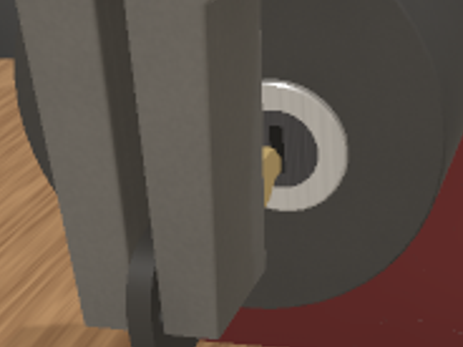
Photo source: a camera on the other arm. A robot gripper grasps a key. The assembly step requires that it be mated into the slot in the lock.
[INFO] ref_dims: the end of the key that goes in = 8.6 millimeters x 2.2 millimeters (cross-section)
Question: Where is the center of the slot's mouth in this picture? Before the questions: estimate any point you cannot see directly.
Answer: [277, 149]
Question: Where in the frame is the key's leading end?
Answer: [273, 163]
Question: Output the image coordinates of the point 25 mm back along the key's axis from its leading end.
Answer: [222, 228]
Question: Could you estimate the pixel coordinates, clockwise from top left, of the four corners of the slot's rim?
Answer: [268, 125], [282, 126], [285, 173], [272, 172]
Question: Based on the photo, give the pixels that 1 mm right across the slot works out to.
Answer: 5.6
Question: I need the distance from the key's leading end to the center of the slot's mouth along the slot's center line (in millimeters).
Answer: 2.1
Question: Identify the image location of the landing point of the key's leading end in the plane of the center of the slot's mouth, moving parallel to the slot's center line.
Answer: [277, 159]
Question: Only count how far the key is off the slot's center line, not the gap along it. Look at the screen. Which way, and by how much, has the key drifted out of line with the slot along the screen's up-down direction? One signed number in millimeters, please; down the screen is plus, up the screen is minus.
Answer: +1.8 mm
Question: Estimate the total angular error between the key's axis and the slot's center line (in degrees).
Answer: 0.0
